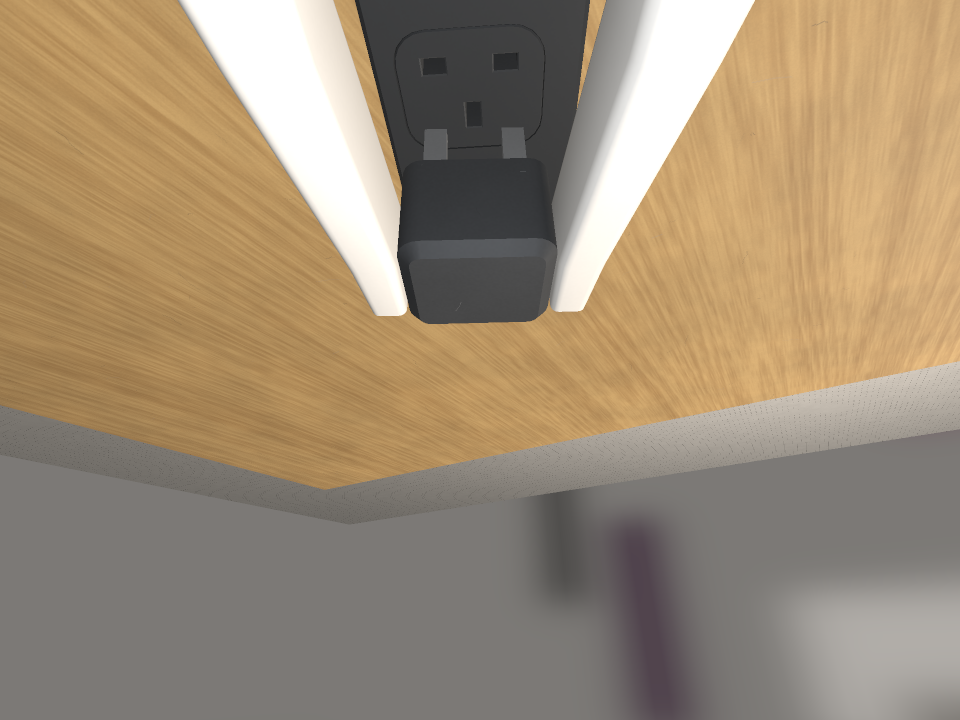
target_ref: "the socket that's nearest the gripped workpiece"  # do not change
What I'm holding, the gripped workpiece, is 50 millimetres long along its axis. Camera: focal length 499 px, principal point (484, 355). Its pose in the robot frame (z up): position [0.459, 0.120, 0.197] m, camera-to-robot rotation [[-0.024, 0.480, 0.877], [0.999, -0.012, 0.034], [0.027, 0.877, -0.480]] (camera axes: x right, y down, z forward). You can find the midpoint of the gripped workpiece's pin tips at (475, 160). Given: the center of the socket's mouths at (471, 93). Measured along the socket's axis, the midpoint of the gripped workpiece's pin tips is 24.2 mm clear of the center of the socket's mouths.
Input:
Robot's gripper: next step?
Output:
Roll the gripped workpiece 3° counterclockwise, as seen from its tail end. Shift the gripped workpiece 0.5 mm left and 5.5 mm toward the camera. Then guide it straight in.
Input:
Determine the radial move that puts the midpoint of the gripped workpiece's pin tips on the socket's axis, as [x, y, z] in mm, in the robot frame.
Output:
[-5.5, -0.7, 0.0]
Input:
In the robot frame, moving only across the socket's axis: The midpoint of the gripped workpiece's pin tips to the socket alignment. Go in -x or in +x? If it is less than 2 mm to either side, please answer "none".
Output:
-x
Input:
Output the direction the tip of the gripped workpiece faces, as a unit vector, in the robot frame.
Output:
[0.00, 0.00, -1.00]
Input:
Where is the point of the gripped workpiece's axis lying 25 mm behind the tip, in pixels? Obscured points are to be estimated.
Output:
(476, 220)
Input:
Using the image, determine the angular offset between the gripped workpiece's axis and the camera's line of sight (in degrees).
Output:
40
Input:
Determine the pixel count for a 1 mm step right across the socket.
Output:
3.1
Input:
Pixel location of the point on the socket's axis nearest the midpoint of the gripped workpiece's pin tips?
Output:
(472, 144)
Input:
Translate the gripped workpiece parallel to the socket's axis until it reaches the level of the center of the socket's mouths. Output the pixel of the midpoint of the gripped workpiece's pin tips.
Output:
(473, 109)
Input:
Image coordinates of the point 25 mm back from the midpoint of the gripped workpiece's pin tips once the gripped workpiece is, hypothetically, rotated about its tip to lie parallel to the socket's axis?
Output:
(476, 220)
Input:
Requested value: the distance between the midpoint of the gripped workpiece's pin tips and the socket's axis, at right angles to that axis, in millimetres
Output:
5.5
